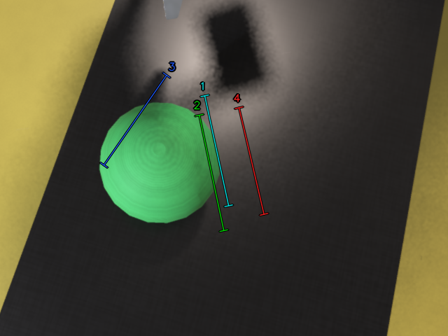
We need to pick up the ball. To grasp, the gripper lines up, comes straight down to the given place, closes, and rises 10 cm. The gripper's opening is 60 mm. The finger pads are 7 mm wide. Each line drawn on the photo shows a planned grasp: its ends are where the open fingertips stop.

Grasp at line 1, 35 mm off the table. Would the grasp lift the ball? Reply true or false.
false
